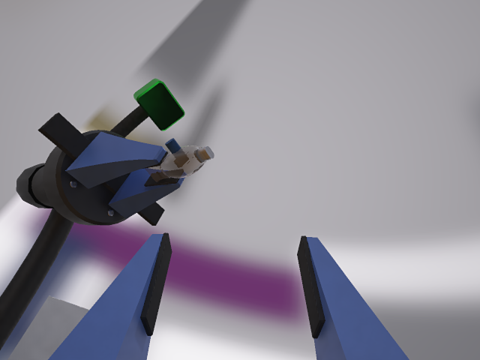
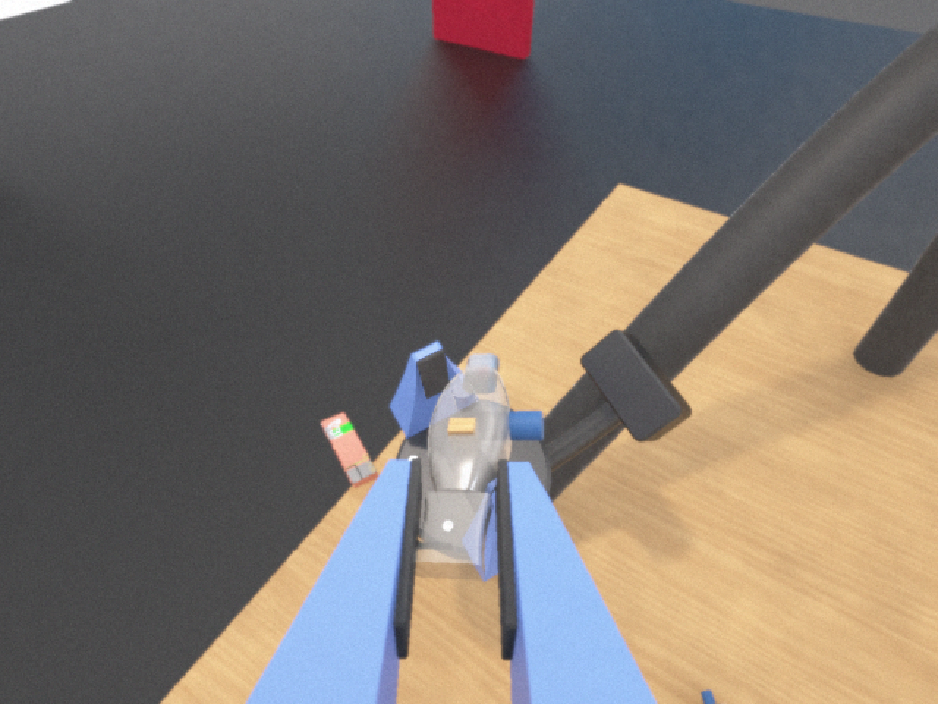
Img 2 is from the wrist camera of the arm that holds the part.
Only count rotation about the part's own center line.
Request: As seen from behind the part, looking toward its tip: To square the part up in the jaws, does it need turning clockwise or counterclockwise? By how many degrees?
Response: Clockwise, 11°
